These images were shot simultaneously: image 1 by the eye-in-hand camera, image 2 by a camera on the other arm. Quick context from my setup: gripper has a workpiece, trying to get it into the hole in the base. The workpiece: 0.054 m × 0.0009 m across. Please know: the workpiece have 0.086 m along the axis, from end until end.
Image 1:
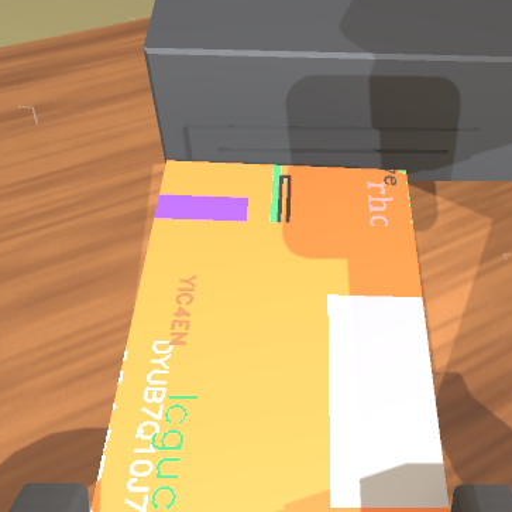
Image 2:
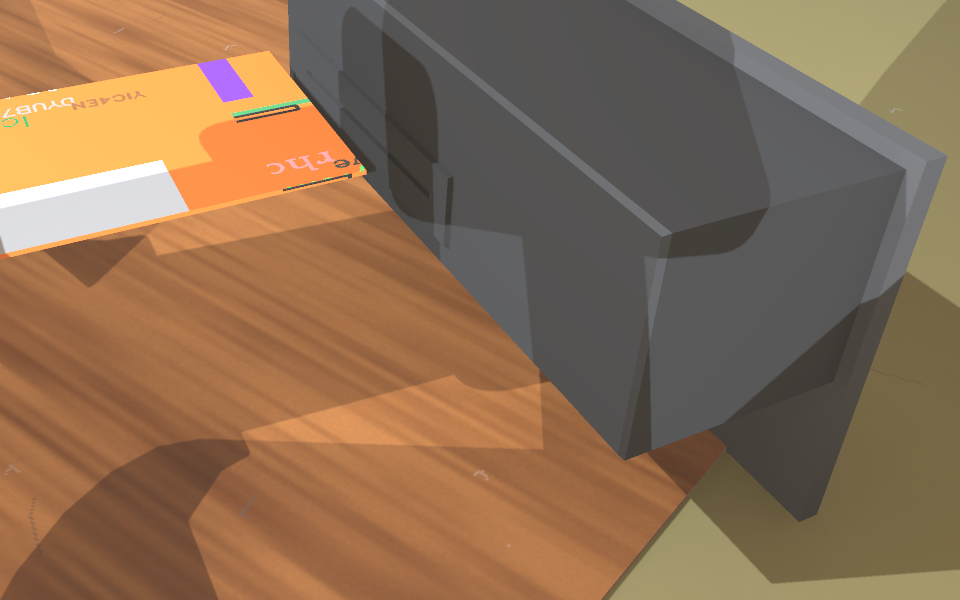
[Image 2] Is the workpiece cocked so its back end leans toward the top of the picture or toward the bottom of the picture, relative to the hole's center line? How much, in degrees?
1° down
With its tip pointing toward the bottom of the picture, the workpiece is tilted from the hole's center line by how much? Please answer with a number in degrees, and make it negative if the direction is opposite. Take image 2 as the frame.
-1
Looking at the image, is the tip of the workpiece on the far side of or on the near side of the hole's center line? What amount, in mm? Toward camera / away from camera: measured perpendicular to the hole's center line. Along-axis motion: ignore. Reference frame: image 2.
9.8 mm to the far side
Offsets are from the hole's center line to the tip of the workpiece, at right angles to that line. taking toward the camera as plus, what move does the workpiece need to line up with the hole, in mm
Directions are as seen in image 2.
+9.8 mm
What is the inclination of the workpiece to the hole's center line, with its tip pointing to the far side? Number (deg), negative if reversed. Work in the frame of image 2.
-4
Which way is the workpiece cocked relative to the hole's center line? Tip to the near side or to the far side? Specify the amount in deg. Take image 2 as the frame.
4° to the near side
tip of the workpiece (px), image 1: x=288, y=166
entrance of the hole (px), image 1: x=335, y=150
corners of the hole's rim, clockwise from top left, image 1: x=222, y=148, x=445, y=149, x=443, y=153, x=222, y=152
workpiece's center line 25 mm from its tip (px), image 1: x=284, y=262
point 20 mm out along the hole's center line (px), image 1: x=342, y=218
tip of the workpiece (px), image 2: x=314, y=107
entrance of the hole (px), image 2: x=362, y=127
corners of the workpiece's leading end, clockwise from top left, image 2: x=272, y=53, x=364, y=166, x=364, y=170, x=272, y=57
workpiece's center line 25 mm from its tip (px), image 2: x=187, y=132
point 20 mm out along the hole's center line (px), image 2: x=262, y=146
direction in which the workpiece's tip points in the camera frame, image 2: [0.89, -0.26, 0.37]
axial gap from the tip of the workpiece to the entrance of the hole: 5.0 mm
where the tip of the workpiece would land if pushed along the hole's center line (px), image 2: x=338, y=102
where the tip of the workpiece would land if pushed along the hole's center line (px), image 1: x=287, y=150
